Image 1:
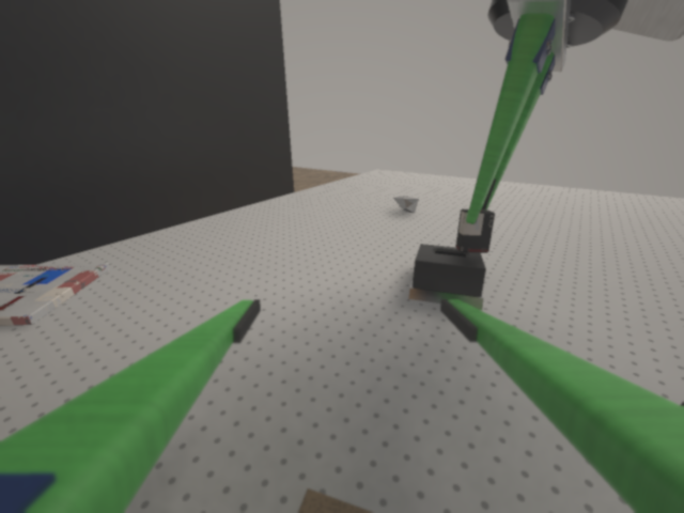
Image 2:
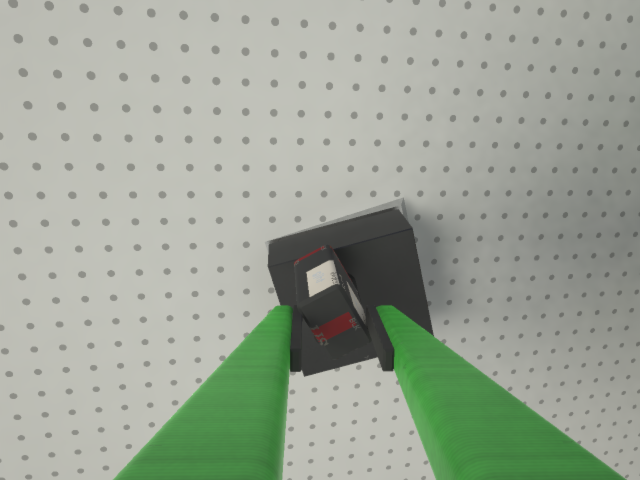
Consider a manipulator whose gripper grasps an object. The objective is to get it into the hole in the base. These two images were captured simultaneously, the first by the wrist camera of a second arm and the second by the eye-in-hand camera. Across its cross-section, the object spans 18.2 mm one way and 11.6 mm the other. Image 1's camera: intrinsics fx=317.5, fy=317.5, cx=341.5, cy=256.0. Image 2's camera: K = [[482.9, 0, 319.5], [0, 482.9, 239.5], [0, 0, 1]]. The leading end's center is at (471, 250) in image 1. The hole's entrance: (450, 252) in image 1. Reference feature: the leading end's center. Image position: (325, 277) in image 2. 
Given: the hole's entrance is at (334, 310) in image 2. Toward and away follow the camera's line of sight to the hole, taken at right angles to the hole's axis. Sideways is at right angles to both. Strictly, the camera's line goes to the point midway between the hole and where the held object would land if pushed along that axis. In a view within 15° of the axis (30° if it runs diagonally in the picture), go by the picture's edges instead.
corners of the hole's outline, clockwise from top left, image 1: (435, 248), (466, 251), (467, 256), (434, 252)
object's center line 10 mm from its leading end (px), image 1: (473, 235)
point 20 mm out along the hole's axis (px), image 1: (454, 221)
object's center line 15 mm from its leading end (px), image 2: (331, 303)
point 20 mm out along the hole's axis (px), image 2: (342, 348)
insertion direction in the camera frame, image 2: [-0.08, -0.36, 0.93]
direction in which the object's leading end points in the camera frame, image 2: [-0.08, -0.36, 0.93]
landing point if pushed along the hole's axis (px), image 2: (325, 273)
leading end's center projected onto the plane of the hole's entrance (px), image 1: (470, 254)
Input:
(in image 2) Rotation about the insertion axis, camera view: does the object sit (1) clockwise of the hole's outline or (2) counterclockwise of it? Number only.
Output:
2
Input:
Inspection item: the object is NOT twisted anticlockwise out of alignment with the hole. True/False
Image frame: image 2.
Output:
False
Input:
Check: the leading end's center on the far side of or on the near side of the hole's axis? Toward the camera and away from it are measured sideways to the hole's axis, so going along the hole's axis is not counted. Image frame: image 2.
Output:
near side
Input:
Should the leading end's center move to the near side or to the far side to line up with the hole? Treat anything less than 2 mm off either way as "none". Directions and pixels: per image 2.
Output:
far side
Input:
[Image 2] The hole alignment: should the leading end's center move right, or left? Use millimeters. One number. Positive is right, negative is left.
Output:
0.5
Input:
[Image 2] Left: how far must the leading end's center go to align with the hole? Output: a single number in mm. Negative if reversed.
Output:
-0.5
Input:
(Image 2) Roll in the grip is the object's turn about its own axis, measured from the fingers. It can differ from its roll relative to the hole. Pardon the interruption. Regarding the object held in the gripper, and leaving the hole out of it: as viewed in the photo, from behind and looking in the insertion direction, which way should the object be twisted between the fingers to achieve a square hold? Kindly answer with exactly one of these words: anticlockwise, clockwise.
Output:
clockwise
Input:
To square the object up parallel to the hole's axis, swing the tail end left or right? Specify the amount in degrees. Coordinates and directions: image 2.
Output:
0°
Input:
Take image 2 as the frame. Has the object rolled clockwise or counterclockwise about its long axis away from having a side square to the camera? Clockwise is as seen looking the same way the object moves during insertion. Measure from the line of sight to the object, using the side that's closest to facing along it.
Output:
counterclockwise
